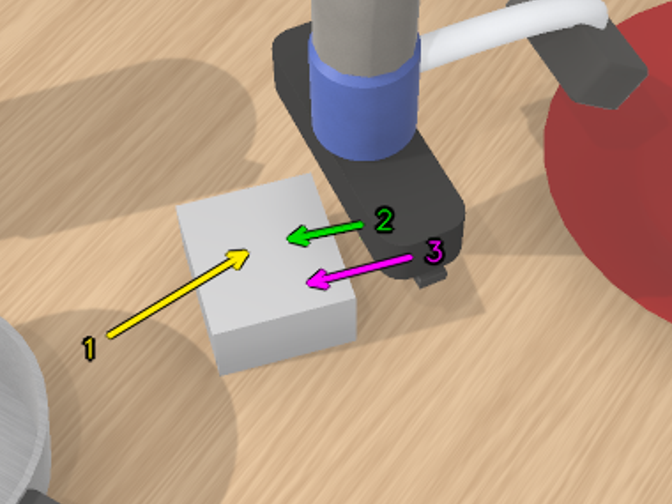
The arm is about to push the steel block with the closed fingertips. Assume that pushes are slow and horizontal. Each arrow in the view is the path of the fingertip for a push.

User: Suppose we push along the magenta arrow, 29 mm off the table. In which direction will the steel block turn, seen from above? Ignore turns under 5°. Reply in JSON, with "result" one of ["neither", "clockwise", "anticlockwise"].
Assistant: {"result": "clockwise"}
